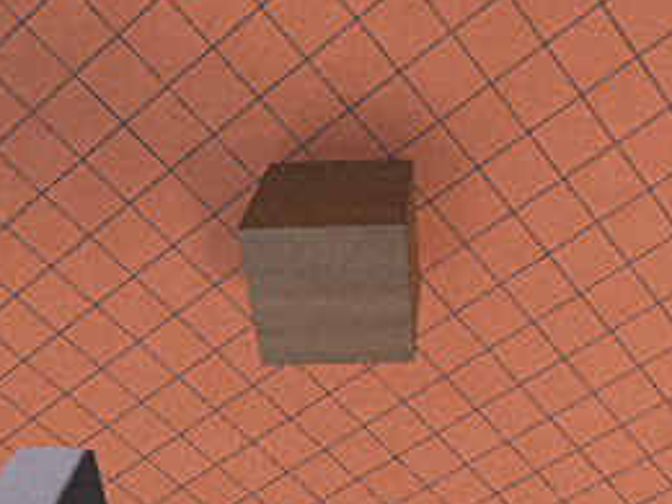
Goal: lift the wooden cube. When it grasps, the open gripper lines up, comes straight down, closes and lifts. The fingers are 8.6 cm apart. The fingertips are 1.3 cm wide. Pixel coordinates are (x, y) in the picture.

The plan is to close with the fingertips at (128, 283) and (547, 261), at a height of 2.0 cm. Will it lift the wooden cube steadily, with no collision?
Yes.
